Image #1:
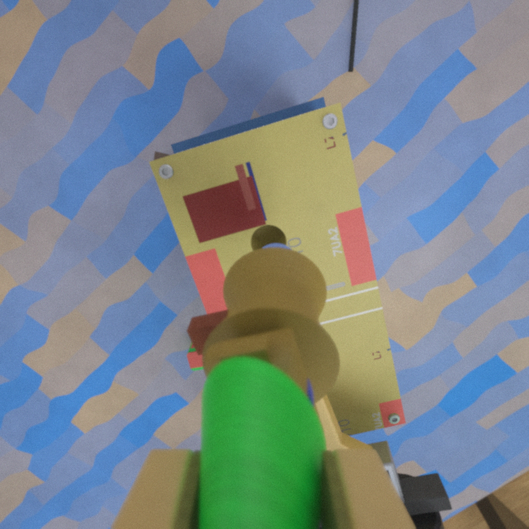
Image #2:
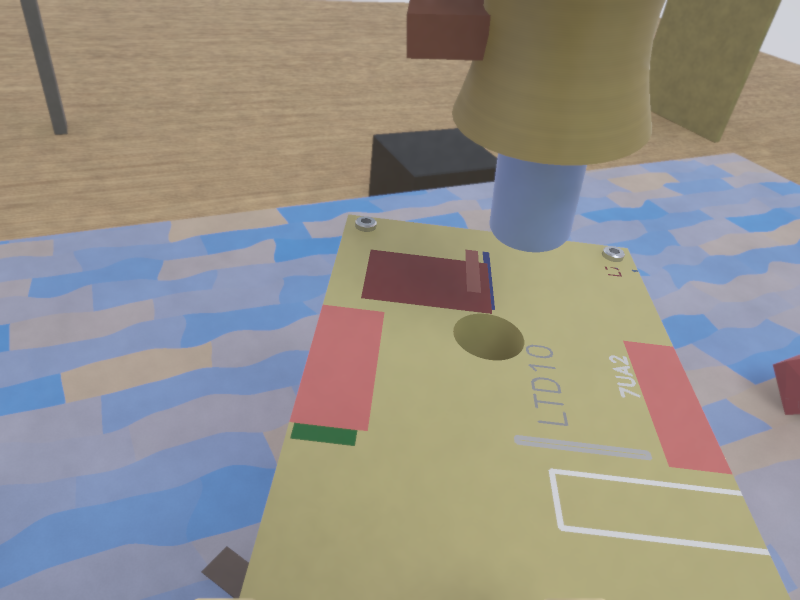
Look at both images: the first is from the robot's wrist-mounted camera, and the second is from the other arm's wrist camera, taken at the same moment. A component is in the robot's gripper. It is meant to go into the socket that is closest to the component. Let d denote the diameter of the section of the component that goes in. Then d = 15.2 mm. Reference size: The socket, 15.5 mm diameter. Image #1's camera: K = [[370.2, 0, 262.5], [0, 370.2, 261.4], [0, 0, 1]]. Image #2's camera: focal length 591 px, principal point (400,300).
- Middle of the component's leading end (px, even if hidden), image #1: (276,261)
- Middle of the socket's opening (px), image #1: (268,242)
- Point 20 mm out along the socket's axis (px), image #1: (269,257)
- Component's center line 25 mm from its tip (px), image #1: (274,298)
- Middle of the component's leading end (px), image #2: (529,228)
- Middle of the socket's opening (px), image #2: (488,335)
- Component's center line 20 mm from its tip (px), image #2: (547,130)
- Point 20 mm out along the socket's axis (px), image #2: (508,258)
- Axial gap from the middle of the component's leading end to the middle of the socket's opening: 27.0 mm
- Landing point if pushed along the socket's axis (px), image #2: (500,337)
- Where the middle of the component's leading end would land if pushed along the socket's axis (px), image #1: (274,240)

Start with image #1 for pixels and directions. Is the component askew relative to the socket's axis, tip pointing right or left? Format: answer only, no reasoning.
Right

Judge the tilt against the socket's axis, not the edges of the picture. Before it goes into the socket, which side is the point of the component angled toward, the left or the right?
It's angled toward the right.

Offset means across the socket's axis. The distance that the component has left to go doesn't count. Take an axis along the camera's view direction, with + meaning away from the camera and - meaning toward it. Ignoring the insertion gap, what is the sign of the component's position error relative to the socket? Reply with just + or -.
-

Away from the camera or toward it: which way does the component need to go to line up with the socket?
away

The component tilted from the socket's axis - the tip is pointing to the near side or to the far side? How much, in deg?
7° to the near side

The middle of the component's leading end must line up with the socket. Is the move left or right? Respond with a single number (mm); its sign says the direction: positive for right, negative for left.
-2.5

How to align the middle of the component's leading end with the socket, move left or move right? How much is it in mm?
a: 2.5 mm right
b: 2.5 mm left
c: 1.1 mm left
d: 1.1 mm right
b

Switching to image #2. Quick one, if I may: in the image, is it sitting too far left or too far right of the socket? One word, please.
right

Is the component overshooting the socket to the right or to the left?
right
